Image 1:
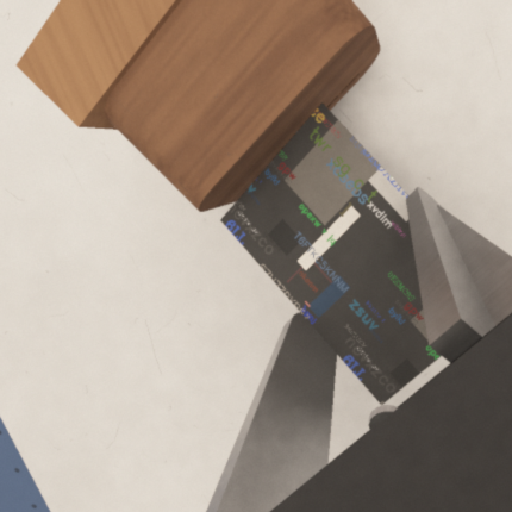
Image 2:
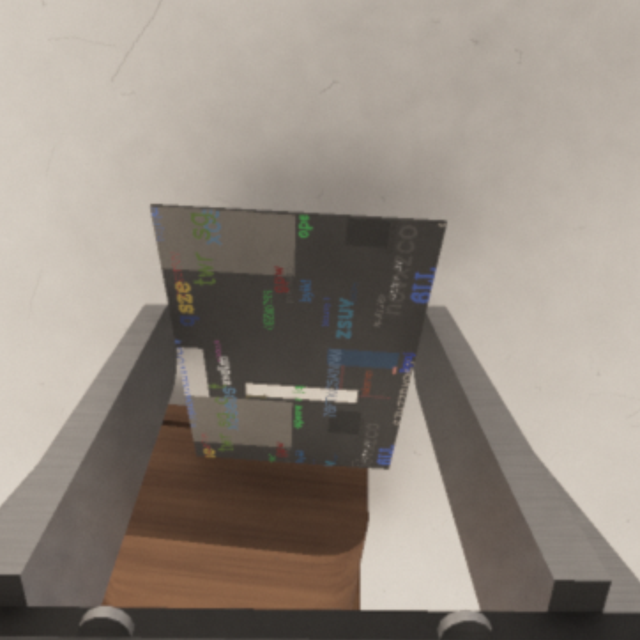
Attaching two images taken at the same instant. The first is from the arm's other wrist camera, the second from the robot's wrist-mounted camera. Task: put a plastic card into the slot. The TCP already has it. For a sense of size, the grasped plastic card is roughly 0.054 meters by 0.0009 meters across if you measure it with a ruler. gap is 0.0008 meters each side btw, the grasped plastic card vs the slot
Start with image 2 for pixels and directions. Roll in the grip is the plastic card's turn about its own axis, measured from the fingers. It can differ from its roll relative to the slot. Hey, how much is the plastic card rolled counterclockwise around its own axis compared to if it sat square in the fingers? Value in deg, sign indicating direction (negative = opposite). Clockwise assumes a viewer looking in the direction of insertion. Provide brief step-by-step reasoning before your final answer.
Across its tip, its midline runs from (201, 455) to (384, 468)
Square in the fingers, that would run from (201, 460) to (383, 463)
So it's rolled about 4° clockwise
Answer: -4
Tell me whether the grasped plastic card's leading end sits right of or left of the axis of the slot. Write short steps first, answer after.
Tip at (292, 461), slot at (248, 431)
Gap along the axis ≈ 1.1 mm
Pushed straight in, it lands at (292, 464)
Its miss has a component of 45.2 px right
Scale that way ≈ 3.47 px/mm
Offset = 45.2 / 3.47 = 13.0 mm
Answer: Right
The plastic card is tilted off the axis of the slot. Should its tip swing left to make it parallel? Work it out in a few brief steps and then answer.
Tip at (292, 461)
50 mm back along its center line: (294, 344)
If it were straight, that would be at (306, 310)
The difference has a component of 10.5 px left
At about 4.36 px/mm, that's 10.5 / 4.36 = 2.4 mm
Its back end leans asin(2.4 / 50) = 3° that way, so its tip points right
Answer: Yes
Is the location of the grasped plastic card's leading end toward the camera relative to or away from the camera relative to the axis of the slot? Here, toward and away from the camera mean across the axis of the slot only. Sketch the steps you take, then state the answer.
Image 2: tip at (292, 461), slot at (248, 431)
Image 1: tip at (269, 164), slot at (302, 133)
Let g be the gap along the axis, d the offset away from image 2's camera, and s the offset to the right in image 2
s ≈ 13.0 mm
In image 2 it looks -8.1 mm out along the axis: 0.73 g + 0.68 d - 0.03 s = -8.1
In image 1 it looks -0.6 mm out along the axis: 0.98 g + 0.17 d + 0.04 s = -0.6
Solving: g = 1.0 mm, d = -12.4 mm
Answer: Toward
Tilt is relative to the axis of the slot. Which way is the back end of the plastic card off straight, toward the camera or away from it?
Toward the camera, by 14°.
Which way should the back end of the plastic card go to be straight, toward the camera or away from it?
Away from the camera, by 14°.
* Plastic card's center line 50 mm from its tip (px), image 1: (367, 273)
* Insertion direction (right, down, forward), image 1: [-0.68, -0.71, -0.15]
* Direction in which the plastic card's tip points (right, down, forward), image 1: [-0.66, -0.74, 0.09]
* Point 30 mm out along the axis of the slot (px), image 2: (251, 349)
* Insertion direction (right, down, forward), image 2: [-0.07, 0.81, 0.59]
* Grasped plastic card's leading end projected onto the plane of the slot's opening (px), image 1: (266, 161)
